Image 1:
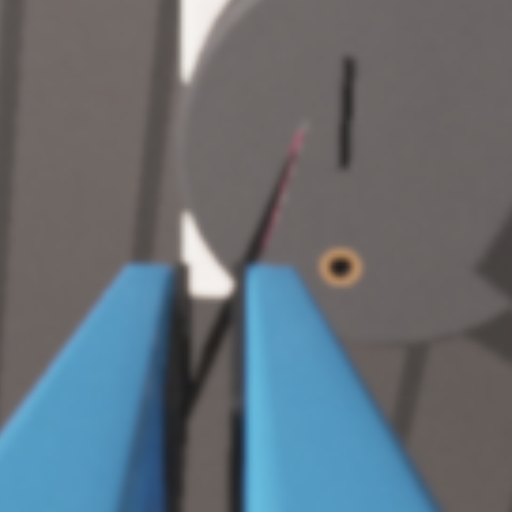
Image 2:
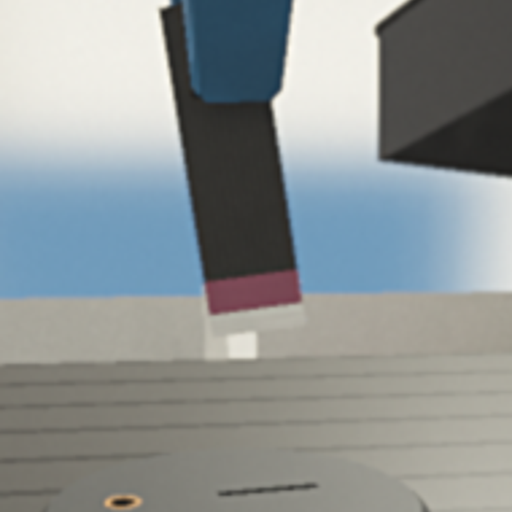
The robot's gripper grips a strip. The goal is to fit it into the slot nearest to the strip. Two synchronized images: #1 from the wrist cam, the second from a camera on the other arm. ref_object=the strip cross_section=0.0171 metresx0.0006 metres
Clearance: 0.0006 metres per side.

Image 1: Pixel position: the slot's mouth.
[347, 115]
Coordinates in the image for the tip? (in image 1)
[289, 172]
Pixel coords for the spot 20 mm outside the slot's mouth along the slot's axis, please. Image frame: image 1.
[344, 158]
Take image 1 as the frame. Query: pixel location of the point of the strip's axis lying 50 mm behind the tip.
[202, 370]
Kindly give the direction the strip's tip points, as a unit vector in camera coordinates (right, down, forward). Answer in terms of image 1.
[0.21, -0.54, 0.81]
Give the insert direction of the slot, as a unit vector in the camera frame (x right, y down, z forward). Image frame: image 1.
[0.07, -0.45, 0.89]
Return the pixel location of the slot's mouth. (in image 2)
[268, 489]
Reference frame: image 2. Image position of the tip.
[259, 331]
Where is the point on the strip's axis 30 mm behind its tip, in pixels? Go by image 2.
[232, 161]
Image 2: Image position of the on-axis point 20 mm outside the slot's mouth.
[267, 384]
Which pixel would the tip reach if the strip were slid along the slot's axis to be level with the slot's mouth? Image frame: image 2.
[261, 476]
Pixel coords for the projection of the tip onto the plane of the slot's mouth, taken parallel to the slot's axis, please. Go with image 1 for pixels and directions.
[299, 111]
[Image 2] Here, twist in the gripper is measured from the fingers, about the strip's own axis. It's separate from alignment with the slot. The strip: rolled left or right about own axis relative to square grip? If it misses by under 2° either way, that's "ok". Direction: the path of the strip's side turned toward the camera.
left
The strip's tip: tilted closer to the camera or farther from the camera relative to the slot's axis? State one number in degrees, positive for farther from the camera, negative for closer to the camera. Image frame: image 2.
-6
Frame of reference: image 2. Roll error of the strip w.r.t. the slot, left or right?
left
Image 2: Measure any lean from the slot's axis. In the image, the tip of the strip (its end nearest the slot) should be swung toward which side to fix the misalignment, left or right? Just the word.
left
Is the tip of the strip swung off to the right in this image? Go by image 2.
Yes.
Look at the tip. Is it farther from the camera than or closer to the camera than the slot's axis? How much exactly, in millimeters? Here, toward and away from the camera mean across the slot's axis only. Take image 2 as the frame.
farther, 7 mm
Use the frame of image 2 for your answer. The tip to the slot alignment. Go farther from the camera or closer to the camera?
closer
